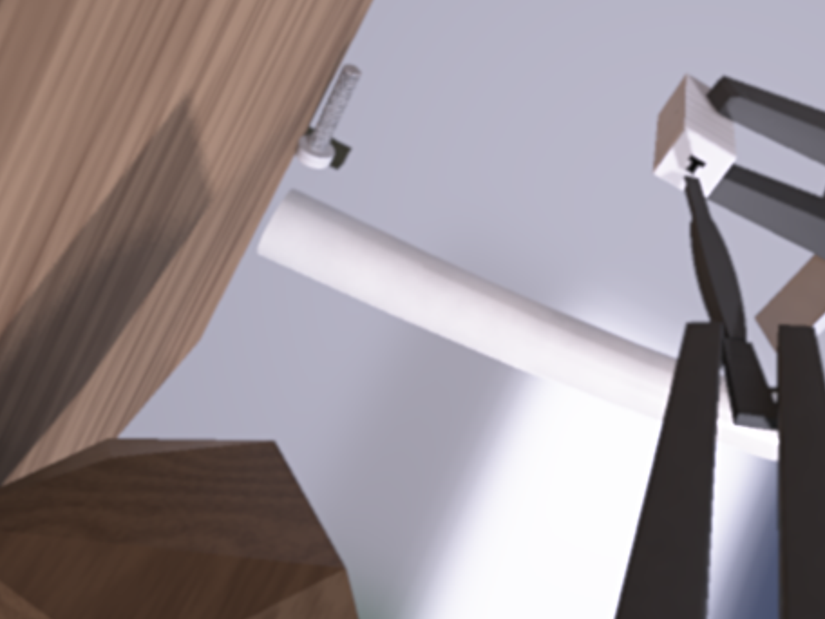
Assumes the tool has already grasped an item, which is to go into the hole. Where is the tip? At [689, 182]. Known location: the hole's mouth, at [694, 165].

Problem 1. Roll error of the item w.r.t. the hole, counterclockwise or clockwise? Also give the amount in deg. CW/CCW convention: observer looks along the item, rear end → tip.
Hard to tell from this view: probably between 6° clockwise and 24° counterclockwise. I'd look again from closer, or from another side.
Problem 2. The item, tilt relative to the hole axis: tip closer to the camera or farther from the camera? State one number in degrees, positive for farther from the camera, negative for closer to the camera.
-5
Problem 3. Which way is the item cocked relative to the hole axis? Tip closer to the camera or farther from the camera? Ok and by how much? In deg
5° closer
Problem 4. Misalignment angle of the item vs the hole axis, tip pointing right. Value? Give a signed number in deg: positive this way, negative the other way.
-9
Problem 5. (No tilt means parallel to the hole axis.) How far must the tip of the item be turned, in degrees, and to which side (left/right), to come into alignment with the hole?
9 degrees, right
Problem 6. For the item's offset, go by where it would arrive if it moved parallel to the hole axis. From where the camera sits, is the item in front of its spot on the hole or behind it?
behind
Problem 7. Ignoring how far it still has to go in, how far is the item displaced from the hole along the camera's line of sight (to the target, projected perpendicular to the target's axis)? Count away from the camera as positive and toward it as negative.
+3 mm
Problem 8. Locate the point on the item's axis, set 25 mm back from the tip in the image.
[708, 248]
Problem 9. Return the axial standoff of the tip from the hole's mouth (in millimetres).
3
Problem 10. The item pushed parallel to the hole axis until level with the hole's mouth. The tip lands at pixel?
[689, 176]
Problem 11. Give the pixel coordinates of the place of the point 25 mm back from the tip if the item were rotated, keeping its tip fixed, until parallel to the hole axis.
[688, 240]
